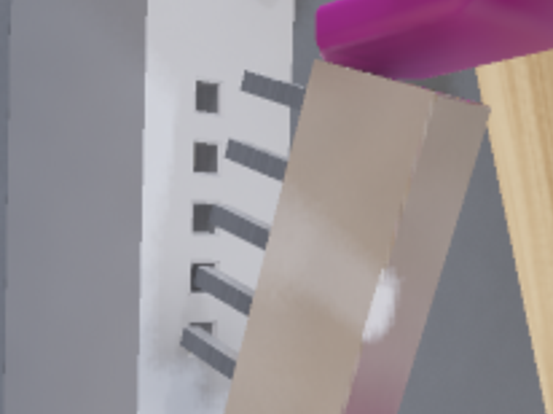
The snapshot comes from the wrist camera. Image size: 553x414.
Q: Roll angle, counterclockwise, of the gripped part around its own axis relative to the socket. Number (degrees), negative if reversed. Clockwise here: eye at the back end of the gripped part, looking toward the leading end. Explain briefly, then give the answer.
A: Across its leading end, its midline runs from (187, 344) to (252, 71)
Matched to the socket, that would run from (188, 344) to (251, 71)
So it's rolled about 1° clockwise
So: -1

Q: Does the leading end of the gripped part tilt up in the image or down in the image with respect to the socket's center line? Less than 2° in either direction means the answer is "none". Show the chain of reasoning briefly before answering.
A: Leading end at (218, 213)
30 mm back along its center line: (395, 301)
If it were straight, that would be at (411, 209)
The difference has a component of 92.0 px down in the image
At about 10.12 px/mm, that's 92.0 / 10.12 = 9.1 mm
Its back end leans asin(9.1 / 30) = 18° that way, so its leading end points up in the image
So: up

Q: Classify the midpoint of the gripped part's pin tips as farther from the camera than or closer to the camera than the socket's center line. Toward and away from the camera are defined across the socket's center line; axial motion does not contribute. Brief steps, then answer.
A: Leading end at (218, 213), socket at (206, 218)
Gap along the axis ≈ 10.2 mm
Pushed straight in, it lands at (168, 214)
Its miss has a component of 37.6 px closer to the camera
Scale that way ≈ 6.08 px/mm
Offset = 37.6 / 6.08 = 6.2 mm
So: closer

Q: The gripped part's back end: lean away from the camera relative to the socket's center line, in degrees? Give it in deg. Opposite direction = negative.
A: -2
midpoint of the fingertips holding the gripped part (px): (361, 267)
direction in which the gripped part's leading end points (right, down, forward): [-0.63, -0.36, 0.68]
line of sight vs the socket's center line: 38°
